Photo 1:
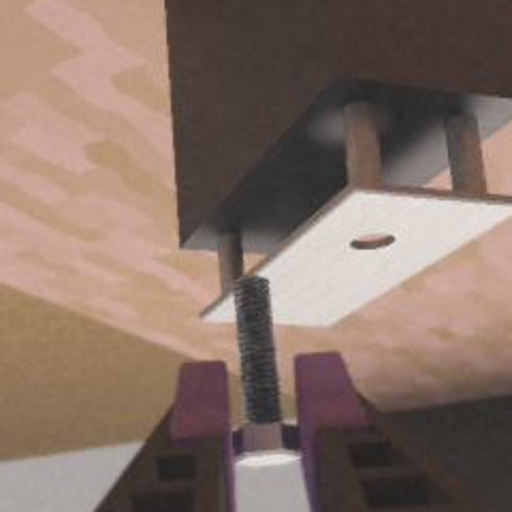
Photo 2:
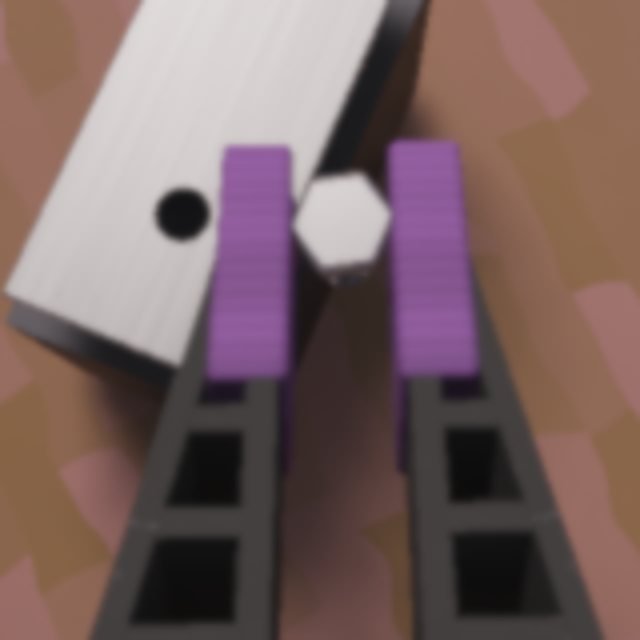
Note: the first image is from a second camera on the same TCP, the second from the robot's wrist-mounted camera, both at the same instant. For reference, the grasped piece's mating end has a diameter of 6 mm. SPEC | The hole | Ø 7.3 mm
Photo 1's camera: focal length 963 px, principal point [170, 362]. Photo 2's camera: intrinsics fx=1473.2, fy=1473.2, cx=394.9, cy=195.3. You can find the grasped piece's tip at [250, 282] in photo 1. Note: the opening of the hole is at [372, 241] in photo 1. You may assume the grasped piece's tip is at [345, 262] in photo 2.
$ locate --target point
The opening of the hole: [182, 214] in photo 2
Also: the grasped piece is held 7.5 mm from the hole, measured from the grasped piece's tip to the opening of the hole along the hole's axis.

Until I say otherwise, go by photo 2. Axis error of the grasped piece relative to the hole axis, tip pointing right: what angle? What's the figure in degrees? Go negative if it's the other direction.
1
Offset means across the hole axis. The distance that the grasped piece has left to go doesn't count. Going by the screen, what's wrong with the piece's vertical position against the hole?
It's low
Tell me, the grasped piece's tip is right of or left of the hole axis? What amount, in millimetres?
Right, 20.0 mm
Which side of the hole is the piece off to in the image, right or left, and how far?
Right, 20.0 mm
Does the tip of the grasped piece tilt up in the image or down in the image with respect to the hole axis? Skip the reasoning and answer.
Up
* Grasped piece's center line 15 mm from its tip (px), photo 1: [259, 377]
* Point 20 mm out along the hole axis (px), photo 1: [386, 363]
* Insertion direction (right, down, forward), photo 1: [-0.06, -0.97, 0.24]
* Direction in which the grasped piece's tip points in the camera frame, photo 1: [-0.07, -0.96, 0.27]
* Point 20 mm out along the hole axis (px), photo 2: [162, 175]
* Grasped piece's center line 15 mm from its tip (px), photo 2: [343, 241]
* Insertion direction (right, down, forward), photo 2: [-0.03, 0.22, 0.97]
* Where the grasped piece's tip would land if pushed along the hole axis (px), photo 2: [345, 273]
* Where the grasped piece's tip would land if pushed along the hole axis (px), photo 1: [247, 235]
